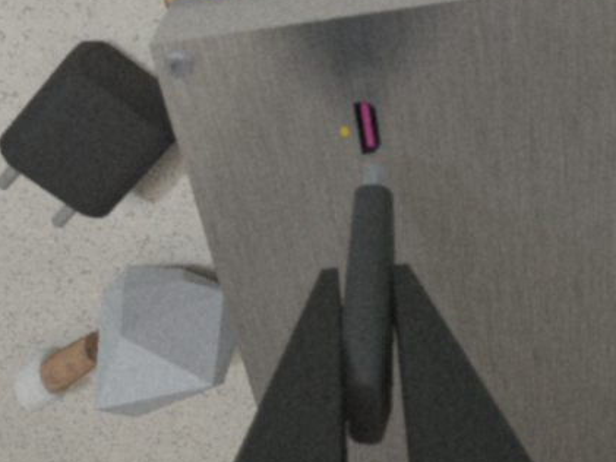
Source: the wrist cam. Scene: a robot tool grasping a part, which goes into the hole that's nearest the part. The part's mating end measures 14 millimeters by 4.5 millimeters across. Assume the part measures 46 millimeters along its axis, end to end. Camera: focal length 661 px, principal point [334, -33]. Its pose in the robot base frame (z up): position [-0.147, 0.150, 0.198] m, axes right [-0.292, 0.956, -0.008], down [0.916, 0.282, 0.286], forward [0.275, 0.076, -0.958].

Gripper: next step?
Tilt the part's rear end 6° right and 3° towards the camera, pivoting on its leading end. Twist it 5° counterclockwise, as seen from its rear end. Move the part 1 mm left and 6 mm towards the camera. Then slide it straight in.
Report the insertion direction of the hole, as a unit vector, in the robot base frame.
[-0.08, -0.04, -1.00]
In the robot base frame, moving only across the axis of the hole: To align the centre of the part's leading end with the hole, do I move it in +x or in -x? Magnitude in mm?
-x, 5 mm
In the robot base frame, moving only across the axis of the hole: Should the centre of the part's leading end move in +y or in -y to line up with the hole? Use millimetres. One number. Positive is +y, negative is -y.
-3
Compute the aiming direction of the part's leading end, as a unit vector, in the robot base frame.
[-0.17, 0.04, -0.99]
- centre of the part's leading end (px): [376, 189]
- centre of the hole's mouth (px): [367, 127]
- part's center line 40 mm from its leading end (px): [366, 376]
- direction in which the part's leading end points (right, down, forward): [0.10, -0.42, 0.90]
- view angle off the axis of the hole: 36°
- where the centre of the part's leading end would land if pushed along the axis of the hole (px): [372, 148]
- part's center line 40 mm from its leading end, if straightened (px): [394, 368]
